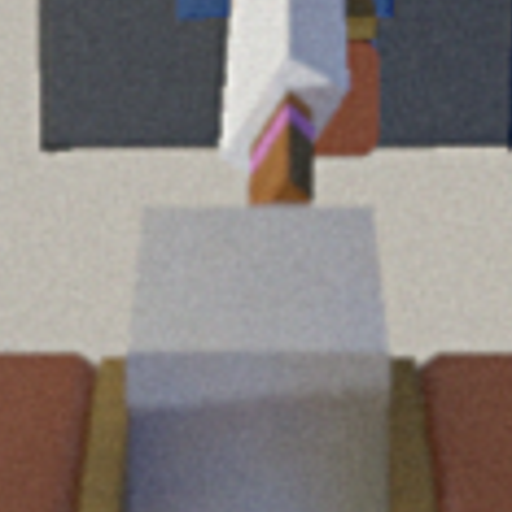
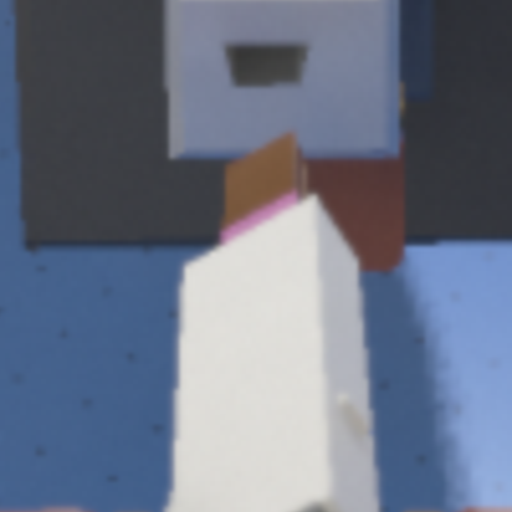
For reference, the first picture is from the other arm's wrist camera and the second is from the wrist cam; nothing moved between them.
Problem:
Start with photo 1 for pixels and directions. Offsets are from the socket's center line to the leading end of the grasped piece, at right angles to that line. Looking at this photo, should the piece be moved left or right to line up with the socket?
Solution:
It should be moved left.
